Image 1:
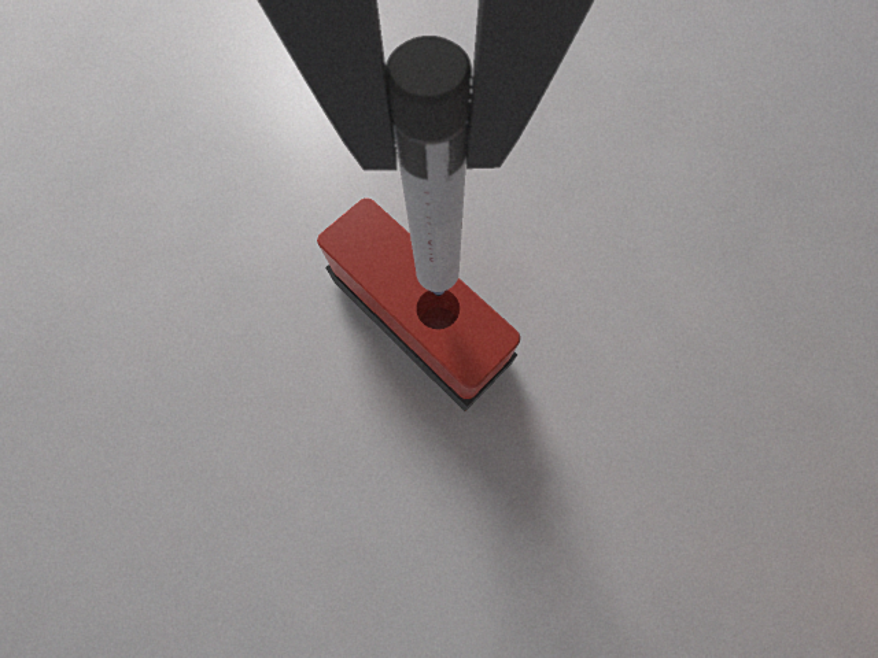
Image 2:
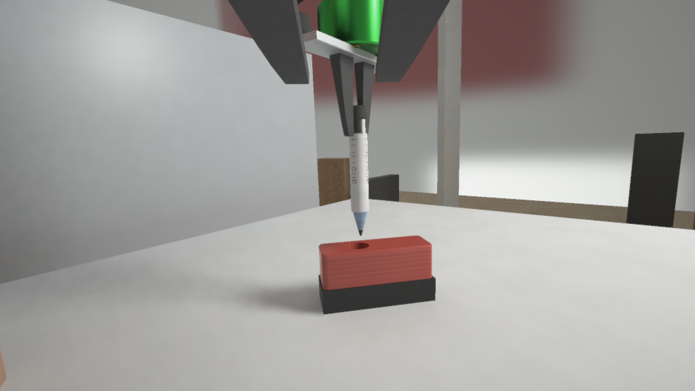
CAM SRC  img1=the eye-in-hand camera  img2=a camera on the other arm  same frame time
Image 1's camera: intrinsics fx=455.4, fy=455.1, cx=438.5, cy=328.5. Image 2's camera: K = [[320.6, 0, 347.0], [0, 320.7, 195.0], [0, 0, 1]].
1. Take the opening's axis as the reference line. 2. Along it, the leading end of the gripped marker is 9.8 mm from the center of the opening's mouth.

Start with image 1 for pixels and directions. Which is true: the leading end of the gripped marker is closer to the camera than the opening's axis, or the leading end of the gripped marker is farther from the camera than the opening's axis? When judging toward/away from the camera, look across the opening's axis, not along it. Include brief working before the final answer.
Image 1: bottom at (438, 294), opening at (438, 308)
Image 2: bottom at (360, 235), opening at (358, 245)
Let g be the gap along the axis, d the offset away from image 1's camera, and s the offset to the right in image 1
s ≈ 0.4 mm
In image 1 it looks 5.7 mm out along the axis: 0.33 g + 0.94 d = 5.7
In image 2 it looks 8.8 mm out along the axis: 0.95 g - 0.16 d - 0.26 s = 8.8
Solving: g = 9.8 mm, d = 2.6 mm
So: farther
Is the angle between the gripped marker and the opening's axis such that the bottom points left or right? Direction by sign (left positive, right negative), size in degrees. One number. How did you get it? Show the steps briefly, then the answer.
Bottom at (438, 294)
50 mm back along its center line: (436, 235)
If it were straight, that would be at (437, 235)
The difference has a component of 1.5 px left
At about 3.26 px/mm, that's 1.5 / 3.26 = 0.5 mm
Its rear end leans asin(0.5 / 50) = 1° that way, so its bottom points right
So: -1
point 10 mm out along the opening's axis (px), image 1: (437, 300)
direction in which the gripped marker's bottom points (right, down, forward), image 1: [0.02, 0.29, 0.96]
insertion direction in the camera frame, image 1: [0.01, 0.29, 0.96]
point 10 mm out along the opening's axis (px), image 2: (358, 234)
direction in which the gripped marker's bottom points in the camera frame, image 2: [0.03, 0.99, 0.15]
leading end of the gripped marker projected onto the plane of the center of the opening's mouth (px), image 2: (361, 246)
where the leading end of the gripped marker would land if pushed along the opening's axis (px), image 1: (438, 302)
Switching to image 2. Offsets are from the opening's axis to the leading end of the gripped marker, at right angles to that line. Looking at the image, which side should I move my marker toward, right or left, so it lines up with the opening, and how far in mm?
Left, 2.0 mm
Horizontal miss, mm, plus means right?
2.0 mm
